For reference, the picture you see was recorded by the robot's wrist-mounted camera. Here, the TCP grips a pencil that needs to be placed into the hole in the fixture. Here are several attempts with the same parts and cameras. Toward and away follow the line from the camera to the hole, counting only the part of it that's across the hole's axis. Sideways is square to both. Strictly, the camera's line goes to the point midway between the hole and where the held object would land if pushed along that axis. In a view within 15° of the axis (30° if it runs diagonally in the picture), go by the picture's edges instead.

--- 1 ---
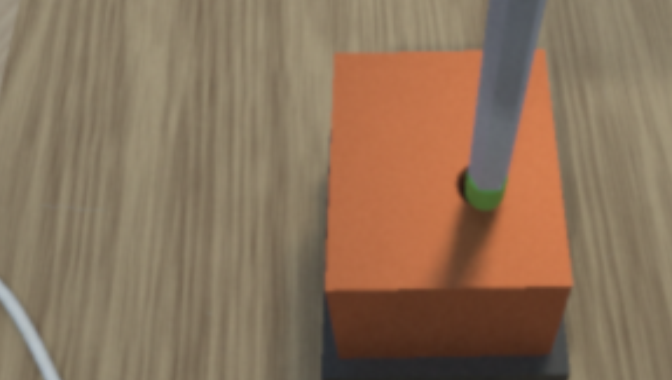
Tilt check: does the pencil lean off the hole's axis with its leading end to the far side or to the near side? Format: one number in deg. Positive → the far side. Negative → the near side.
+6
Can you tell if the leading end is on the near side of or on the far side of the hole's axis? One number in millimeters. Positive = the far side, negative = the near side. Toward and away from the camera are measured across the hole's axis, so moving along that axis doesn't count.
-2.8
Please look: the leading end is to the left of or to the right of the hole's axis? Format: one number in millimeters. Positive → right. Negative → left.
+1.7
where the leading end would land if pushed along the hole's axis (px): (484, 197)
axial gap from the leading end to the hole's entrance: 2.9 mm

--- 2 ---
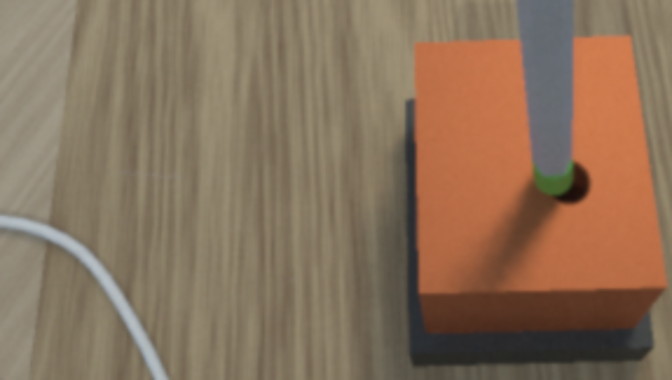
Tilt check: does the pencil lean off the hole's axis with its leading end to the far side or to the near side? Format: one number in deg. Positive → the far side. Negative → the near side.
+2
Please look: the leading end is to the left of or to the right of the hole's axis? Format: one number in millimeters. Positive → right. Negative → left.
-3.6
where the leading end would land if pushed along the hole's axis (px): (552, 178)
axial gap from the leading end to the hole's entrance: 1.7 mm

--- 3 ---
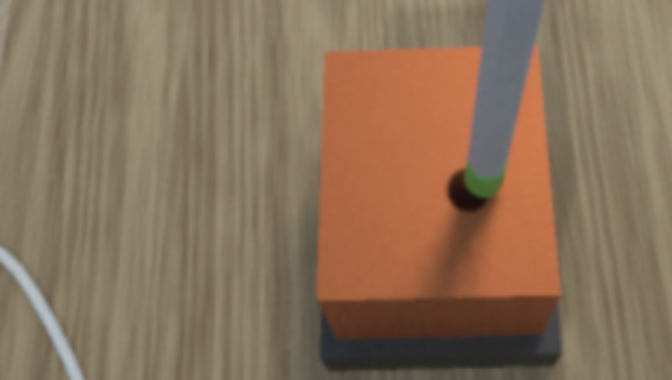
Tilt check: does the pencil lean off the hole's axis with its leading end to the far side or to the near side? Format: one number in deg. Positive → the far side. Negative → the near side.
0
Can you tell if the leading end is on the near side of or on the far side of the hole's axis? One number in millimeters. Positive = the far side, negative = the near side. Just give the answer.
+1.8
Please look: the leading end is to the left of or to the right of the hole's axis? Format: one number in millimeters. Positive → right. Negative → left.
+3.4
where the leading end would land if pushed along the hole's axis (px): (483, 184)
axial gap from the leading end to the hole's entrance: 4.3 mm

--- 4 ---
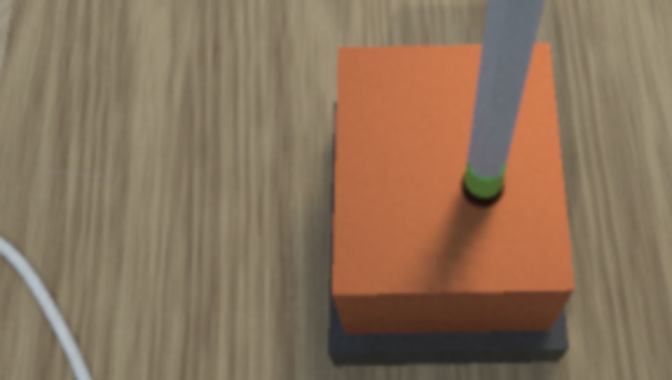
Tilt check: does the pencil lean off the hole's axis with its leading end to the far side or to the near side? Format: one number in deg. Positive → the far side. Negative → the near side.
0
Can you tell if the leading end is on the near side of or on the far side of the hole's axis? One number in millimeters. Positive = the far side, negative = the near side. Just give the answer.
0.0
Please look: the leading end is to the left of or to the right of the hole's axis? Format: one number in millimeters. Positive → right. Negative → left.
0.0
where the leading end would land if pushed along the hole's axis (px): (482, 186)
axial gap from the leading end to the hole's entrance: 5.9 mm

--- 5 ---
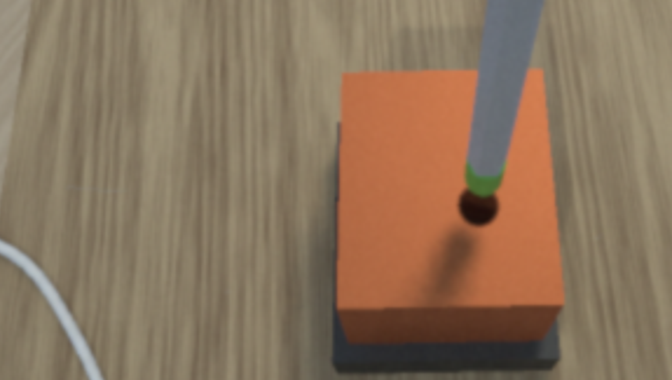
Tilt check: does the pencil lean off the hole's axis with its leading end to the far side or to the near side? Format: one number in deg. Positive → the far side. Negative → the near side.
0
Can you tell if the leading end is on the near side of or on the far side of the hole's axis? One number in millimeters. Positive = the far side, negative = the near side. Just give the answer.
+0.2
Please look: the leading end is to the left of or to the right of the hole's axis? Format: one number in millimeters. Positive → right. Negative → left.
-0.1
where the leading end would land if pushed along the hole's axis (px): (478, 204)
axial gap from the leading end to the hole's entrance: 22.9 mm

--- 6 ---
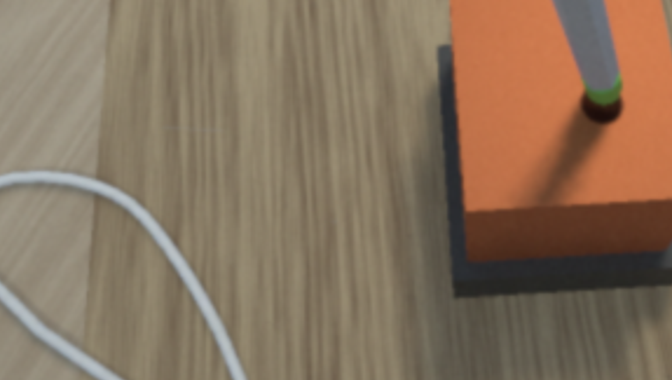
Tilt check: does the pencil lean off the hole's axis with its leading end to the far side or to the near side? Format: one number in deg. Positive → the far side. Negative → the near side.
+12
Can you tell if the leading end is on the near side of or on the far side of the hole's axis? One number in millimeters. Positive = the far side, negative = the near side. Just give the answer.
+1.6
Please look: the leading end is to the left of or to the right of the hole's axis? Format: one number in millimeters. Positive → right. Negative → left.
-0.7
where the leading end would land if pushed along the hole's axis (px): (600, 97)
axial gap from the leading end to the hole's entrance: 7.5 mm

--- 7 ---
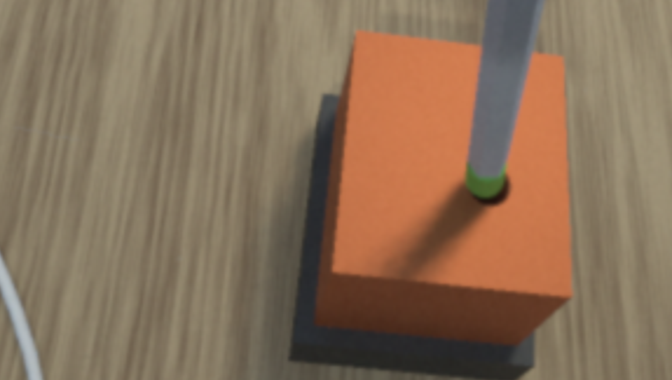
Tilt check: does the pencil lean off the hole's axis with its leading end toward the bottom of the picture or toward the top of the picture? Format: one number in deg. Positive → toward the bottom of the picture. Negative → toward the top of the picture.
-3
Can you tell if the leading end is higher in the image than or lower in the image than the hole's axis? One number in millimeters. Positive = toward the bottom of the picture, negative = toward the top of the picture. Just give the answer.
+0.6
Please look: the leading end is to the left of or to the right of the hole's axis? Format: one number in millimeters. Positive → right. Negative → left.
-2.5
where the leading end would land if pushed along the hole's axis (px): (479, 186)
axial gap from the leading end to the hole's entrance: 5.4 mm

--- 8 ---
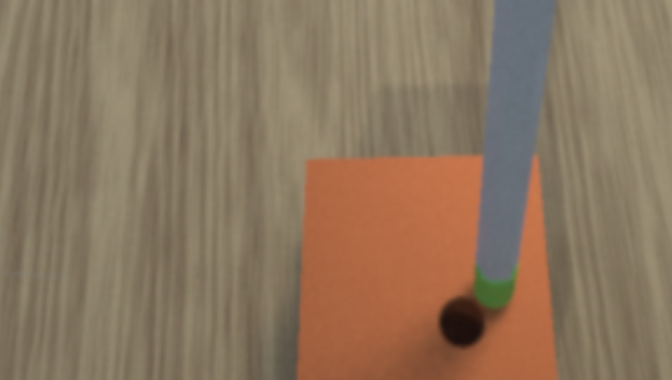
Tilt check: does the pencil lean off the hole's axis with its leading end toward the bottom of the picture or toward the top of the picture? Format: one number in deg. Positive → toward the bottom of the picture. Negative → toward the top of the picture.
+11
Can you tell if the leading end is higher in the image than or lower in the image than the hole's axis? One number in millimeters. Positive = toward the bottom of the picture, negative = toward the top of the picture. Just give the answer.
-6.5
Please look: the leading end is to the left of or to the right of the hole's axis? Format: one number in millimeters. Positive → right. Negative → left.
+7.1
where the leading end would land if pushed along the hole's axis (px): (493, 290)
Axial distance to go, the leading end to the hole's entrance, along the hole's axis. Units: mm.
Can't tell exactly from nearly end-on: about 0 to 10 mm. A look from the side would settle it.
